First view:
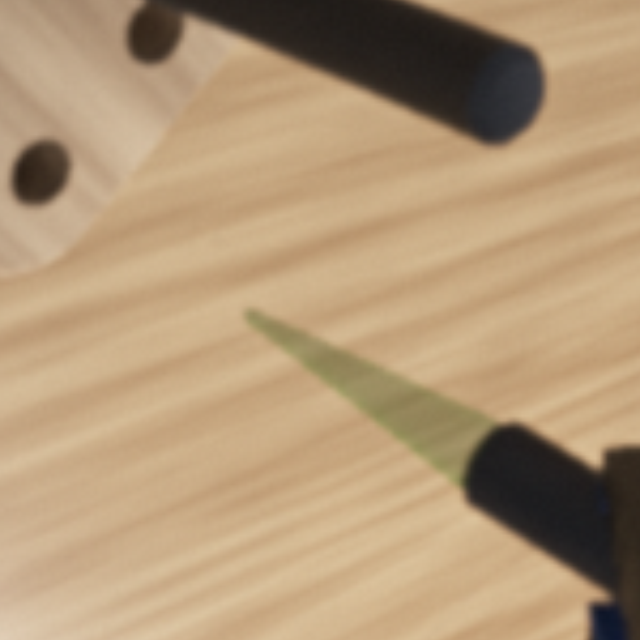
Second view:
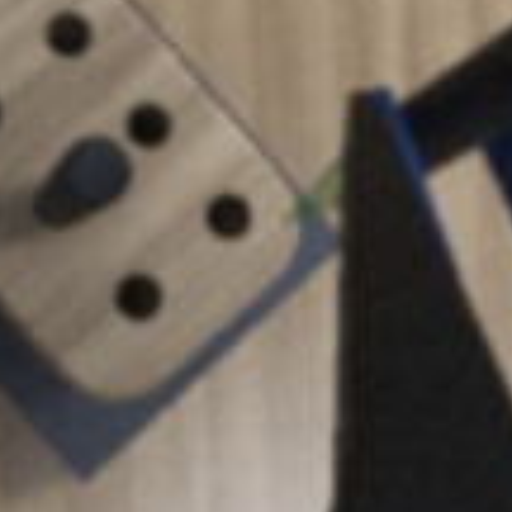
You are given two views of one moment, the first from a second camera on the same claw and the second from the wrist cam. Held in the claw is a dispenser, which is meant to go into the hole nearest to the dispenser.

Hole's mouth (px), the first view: (41, 173)
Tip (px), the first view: (247, 313)
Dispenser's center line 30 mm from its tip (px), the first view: (514, 475)
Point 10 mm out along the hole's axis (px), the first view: (93, 203)
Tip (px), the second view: (285, 220)
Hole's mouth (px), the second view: (228, 216)
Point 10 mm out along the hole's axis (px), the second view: (241, 213)
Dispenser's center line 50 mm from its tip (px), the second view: (470, 103)
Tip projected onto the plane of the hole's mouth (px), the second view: (228, 231)
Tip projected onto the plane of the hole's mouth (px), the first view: (21, 178)
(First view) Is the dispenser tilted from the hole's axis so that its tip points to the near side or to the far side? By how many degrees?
Near side, 14°
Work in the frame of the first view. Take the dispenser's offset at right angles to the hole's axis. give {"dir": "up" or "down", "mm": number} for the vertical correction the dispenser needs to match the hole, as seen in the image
{"dir": "up", "mm": 1.6}
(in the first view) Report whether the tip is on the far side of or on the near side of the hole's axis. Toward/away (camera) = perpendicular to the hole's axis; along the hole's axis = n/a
Near side
